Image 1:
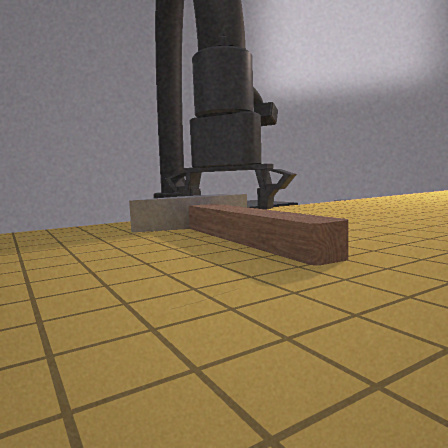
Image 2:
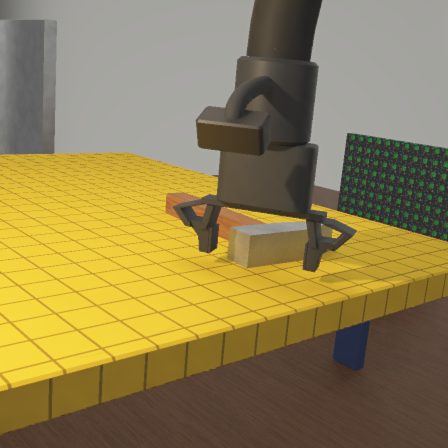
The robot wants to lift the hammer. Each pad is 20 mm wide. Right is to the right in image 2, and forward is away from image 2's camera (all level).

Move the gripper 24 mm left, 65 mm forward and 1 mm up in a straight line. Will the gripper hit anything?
Yes.
